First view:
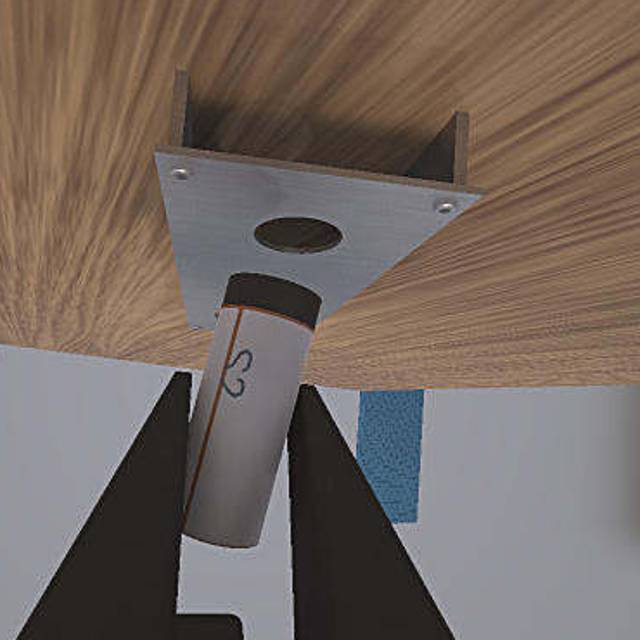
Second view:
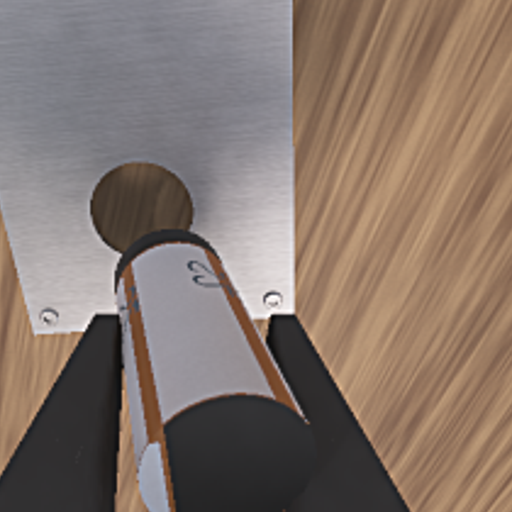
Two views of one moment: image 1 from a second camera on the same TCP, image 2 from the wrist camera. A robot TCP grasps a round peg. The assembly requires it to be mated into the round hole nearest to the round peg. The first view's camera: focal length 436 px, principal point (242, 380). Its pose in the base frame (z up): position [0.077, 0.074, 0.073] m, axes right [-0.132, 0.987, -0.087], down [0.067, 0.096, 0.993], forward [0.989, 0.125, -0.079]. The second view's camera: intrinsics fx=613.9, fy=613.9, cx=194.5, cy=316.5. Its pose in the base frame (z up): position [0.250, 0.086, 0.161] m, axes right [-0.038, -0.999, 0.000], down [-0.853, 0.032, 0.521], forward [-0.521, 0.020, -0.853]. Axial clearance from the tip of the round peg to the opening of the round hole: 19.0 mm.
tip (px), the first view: (275, 291)
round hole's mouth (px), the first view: (297, 237)
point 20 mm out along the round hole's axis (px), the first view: (292, 306)
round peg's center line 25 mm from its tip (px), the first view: (250, 384)
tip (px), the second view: (169, 281)
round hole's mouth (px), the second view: (141, 212)
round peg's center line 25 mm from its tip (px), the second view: (186, 335)
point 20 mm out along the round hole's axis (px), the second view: (135, 247)
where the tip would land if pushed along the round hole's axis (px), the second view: (172, 245)
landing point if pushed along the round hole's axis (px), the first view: (280, 220)

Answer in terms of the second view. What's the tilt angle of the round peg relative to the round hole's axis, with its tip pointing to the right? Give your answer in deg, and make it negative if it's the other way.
-9

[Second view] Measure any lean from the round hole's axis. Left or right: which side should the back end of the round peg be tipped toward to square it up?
Left

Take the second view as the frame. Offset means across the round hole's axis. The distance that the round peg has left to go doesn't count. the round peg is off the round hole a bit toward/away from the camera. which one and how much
away, 7.4 mm

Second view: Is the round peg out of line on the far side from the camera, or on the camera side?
On the far side from the camera, 7.4 mm.

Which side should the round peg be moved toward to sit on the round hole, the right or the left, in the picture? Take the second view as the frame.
left

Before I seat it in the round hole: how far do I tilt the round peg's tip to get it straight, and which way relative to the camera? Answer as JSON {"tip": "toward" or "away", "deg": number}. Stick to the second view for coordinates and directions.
{"tip": "toward", "deg": 5}
